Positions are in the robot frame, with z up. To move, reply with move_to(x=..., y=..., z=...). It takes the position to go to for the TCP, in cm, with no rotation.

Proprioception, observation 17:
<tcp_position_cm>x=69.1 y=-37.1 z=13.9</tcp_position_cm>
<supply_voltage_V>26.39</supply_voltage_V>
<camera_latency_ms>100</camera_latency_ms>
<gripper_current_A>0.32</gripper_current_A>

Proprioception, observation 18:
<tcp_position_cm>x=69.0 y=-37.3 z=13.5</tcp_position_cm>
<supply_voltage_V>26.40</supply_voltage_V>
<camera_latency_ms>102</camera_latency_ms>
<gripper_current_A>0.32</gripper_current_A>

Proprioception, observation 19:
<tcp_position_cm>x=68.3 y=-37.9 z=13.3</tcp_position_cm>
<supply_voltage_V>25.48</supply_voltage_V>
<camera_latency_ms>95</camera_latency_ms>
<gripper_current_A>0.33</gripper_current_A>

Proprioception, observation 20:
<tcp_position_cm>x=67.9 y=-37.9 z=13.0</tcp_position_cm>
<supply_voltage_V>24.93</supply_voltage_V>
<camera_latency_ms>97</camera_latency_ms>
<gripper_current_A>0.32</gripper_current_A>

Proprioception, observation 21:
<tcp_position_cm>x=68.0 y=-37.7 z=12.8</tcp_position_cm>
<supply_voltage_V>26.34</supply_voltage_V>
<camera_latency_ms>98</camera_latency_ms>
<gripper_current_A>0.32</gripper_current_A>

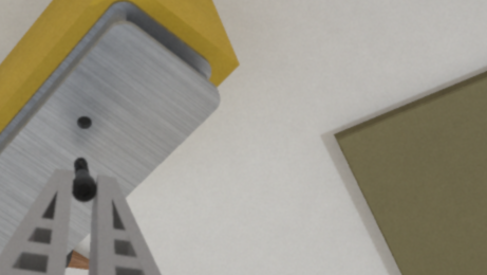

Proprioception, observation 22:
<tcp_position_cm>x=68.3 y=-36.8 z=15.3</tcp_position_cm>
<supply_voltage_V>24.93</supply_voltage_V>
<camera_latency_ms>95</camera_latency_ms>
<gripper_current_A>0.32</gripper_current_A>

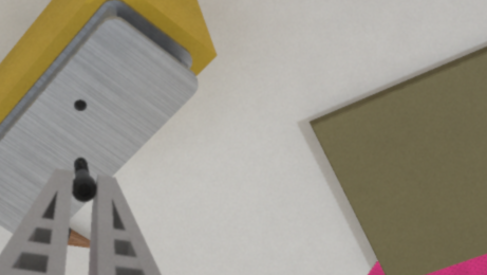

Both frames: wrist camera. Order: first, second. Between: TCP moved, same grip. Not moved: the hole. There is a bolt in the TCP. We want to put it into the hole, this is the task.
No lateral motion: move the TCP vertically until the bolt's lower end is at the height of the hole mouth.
move_to(x=68.3, y=-36.8, z=12.2)

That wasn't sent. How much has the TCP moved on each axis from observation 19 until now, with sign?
x=0.0 y=1.1 z=2.0

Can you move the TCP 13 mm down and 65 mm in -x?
move_to(x=61.8, y=-36.8, z=14.0)
